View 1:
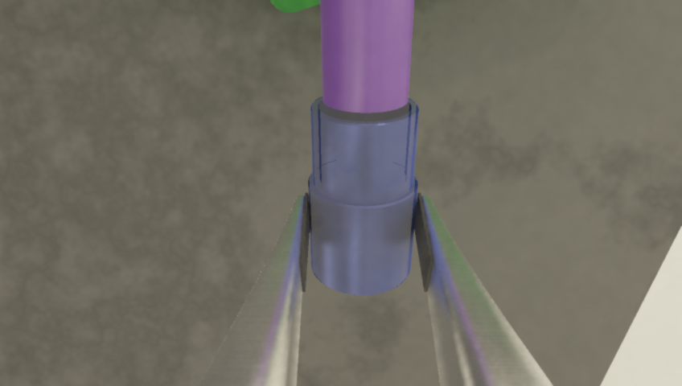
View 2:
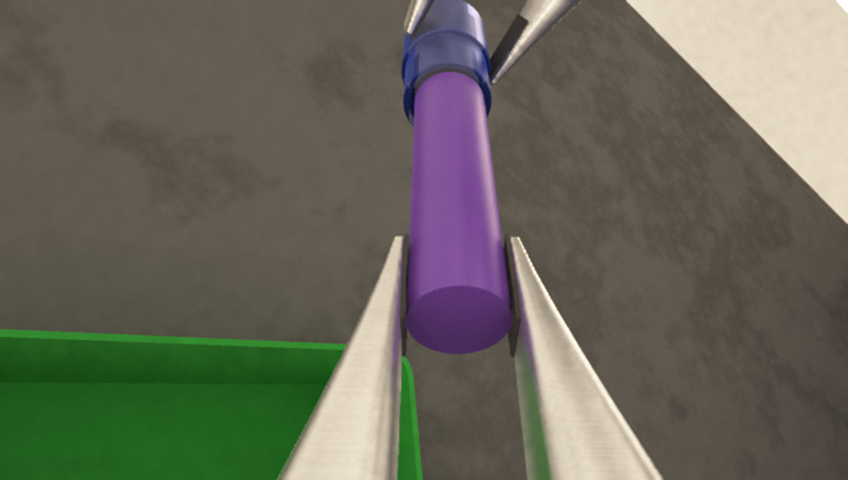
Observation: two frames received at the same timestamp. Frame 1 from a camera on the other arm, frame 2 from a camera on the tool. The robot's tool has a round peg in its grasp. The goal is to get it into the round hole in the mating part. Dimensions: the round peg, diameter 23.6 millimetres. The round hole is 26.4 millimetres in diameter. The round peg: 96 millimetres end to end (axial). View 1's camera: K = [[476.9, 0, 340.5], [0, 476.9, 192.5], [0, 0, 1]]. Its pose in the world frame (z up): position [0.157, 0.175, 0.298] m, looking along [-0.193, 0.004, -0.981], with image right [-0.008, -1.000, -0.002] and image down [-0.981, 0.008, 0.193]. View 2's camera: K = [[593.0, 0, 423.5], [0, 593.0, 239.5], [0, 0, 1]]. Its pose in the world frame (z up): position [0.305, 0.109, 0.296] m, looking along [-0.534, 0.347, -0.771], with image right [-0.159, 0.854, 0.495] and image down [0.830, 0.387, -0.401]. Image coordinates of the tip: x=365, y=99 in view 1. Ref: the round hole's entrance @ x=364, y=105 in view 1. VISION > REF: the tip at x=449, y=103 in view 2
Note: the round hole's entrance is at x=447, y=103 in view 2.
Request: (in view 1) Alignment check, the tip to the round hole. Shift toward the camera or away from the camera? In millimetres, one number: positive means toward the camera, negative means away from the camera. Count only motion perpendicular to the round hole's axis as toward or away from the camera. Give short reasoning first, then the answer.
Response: View 1: tip at x=365, y=99, round hole at x=364, y=105
View 2: tip at x=449, y=103, round hole at x=447, y=103
Let g be the gap along the axis, d the offset away from view 1's camera, and s the offset to the right in view 1
s ≈ 0.1 mm
In view 1 it looks 1.7 mm out along the axis: 0.95 g + 0.31 d = 1.7
In view 2 it looks 0.7 mm across the axis (right is positive): -0.61 d - 0.79 s = 0.7
Solving: g = 2.2 mm, d = -1.3 mm
So: -1.3
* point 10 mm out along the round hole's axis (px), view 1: x=365, y=69
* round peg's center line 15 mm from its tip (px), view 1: x=366, y=43
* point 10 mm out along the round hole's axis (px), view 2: x=447, y=118
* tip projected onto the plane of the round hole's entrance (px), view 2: x=449, y=100
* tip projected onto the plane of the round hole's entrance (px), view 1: x=365, y=106
